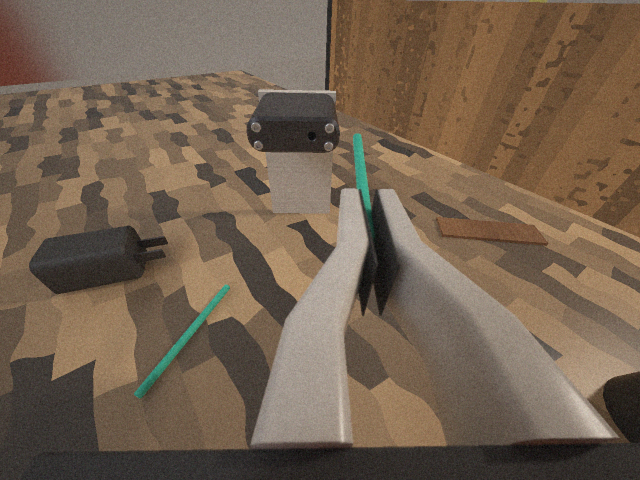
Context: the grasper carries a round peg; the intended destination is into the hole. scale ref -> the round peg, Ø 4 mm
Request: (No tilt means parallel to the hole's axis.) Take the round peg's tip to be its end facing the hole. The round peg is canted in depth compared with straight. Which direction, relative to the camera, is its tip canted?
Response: Toward the camera

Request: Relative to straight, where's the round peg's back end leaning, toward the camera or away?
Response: It's leaning away from the camera.

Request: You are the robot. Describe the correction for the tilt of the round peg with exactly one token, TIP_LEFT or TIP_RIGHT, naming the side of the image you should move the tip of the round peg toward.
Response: TIP_LEFT

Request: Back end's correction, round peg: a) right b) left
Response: a

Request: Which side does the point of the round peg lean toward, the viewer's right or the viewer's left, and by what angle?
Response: The viewer's right, 4°

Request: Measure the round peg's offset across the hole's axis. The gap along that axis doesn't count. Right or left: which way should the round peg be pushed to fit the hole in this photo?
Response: It should be pushed to the left.

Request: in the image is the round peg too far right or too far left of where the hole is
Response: too far right
